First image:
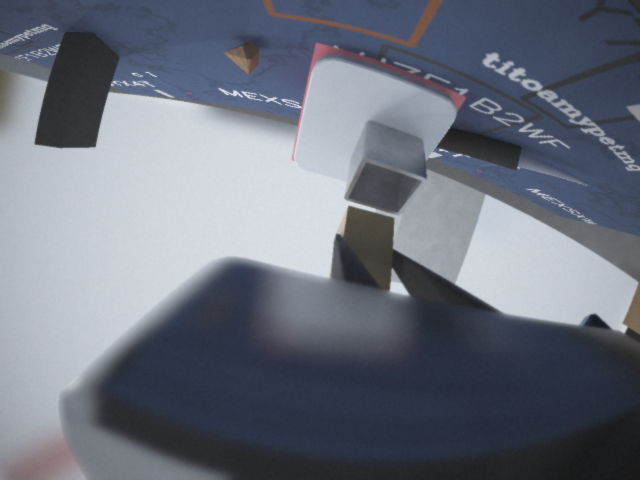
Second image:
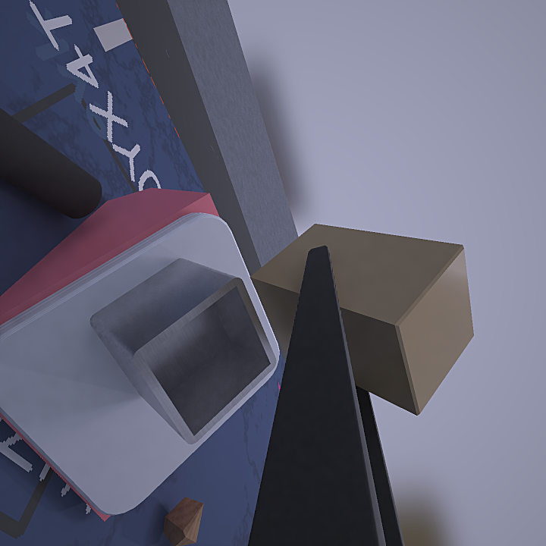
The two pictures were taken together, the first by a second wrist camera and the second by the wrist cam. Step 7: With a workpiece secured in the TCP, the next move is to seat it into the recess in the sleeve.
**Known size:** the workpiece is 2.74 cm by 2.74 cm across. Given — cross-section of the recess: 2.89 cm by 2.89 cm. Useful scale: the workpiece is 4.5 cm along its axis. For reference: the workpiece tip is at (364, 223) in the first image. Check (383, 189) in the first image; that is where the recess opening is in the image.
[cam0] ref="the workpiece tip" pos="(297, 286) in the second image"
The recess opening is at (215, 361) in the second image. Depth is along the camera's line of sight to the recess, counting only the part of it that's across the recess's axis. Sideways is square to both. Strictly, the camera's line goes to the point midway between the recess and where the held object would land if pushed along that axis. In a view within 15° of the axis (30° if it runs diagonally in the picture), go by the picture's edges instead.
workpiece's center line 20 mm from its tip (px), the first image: (361, 253)
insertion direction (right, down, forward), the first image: [0.18, -0.86, 0.49]
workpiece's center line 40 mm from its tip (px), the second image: (420, 324)
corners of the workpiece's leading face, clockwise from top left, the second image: (250, 277), (313, 225), (335, 293), (282, 346)
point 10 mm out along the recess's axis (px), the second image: (237, 375)
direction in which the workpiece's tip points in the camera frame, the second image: [-0.66, -0.19, 0.73]
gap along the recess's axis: 0 mm
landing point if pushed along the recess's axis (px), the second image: (297, 286)
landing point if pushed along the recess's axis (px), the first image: (364, 223)
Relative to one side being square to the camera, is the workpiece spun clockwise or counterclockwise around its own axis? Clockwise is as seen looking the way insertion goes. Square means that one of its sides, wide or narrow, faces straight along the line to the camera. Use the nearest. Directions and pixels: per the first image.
clockwise
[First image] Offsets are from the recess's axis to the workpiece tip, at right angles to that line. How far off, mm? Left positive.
9 mm
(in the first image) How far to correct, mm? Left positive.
-9 mm
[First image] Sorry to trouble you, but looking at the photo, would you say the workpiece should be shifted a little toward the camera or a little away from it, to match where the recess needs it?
toward
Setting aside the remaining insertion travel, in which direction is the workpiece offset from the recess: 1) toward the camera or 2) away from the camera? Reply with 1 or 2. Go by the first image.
2
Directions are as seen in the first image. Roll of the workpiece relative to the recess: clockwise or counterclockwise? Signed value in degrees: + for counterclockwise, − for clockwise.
2
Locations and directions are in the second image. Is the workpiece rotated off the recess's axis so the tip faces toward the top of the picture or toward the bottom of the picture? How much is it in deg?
0°
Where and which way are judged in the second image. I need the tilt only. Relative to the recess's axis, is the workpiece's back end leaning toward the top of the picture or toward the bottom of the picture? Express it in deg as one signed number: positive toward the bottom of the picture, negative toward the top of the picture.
0
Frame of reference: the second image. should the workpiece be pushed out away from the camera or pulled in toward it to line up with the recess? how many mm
pulled in toward the camera, 17 mm
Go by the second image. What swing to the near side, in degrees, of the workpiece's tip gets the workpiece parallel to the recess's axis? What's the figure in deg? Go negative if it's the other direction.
0
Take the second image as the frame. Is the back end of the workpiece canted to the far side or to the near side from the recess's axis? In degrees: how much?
0°
